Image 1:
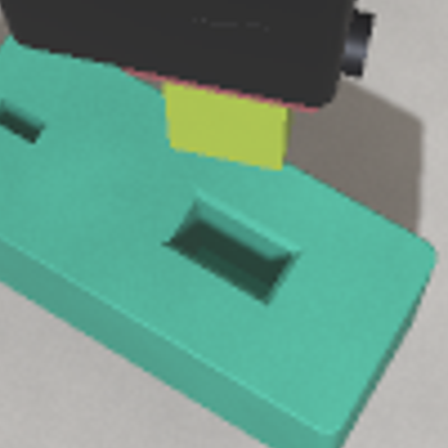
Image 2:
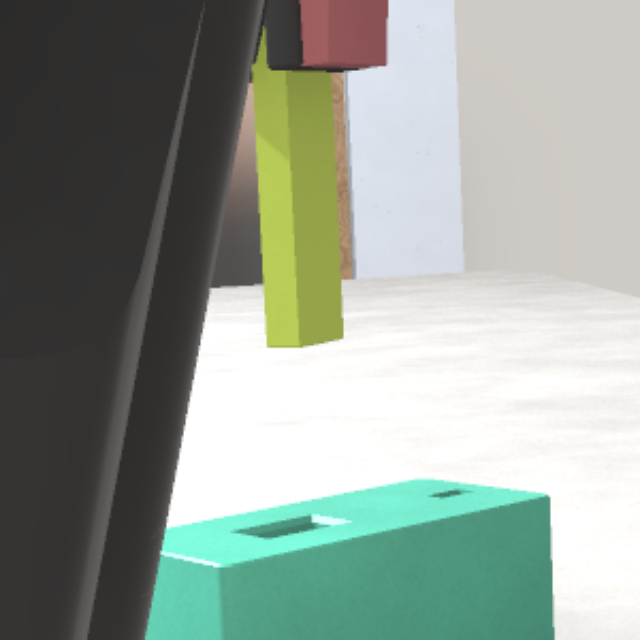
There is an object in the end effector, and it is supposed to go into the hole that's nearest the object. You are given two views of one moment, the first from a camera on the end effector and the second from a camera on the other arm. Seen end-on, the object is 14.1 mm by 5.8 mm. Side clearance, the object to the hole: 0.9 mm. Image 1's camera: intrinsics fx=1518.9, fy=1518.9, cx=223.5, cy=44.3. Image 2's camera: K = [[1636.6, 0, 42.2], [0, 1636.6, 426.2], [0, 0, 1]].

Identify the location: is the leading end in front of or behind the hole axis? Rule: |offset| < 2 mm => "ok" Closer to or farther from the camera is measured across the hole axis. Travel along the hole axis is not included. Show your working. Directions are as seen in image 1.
Image 1: leading end at (231, 138), hole at (231, 245)
Image 2: leading end at (305, 343), hole at (291, 526)
Let g be the gap along the axis, d the offset away from image 1's camera, and s the offset to the right in image 1
s ≈ 0.2 mm
In image 1 it looks 13.0 mm out along the axis: 0.31 g + 0.95 d = 13.0
In image 2 it looks 28.7 mm out along the axis: 0.98 g - 0.06 d - 0.18 s = 28.7
Solving: g = 29.6 mm, d = 4.0 mm
Answer: Behind

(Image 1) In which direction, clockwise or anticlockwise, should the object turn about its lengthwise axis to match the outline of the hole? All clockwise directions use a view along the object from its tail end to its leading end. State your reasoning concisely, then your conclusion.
Across its leading end, its midline runs from (175, 127) to (287, 150)
Matched to the hole, that would run from (182, 111) to (280, 166)
So it's rolled about 19° anticlockwise
Answer: Clockwise
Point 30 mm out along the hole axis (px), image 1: (229, 167)
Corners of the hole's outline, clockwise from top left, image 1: (197, 195), (294, 251), (266, 296), (168, 239)
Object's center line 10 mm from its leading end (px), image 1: (230, 106)
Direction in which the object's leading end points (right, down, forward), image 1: [0.01, 0.44, 0.90]
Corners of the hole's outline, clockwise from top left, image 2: (238, 531), (312, 516), (344, 521), (269, 537)
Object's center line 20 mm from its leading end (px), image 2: (299, 216)
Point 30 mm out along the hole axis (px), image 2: (281, 341)
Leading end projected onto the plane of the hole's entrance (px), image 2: (315, 527)
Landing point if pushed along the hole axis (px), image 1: (232, 218)
